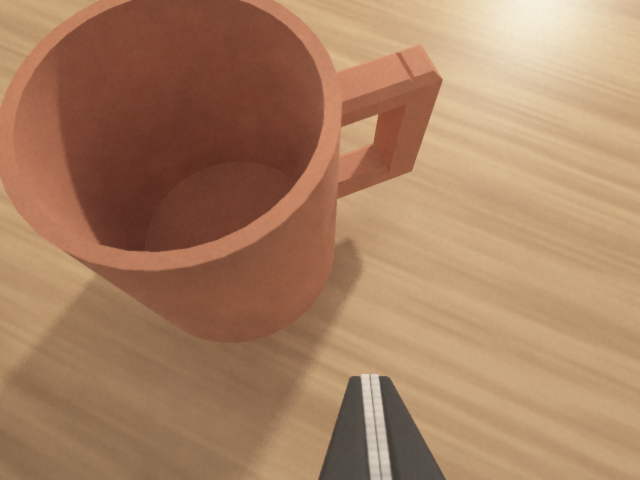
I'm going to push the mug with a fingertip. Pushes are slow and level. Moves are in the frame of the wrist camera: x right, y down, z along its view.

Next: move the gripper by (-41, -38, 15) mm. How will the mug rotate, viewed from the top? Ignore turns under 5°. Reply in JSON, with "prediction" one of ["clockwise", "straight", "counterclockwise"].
{"prediction": "clockwise"}

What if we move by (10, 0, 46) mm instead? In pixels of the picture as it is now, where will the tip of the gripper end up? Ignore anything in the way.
(384, 346)

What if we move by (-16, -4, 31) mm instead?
(305, 344)

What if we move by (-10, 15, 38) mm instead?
(324, 399)

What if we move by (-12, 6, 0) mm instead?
(315, 414)

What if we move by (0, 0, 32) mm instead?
(357, 355)
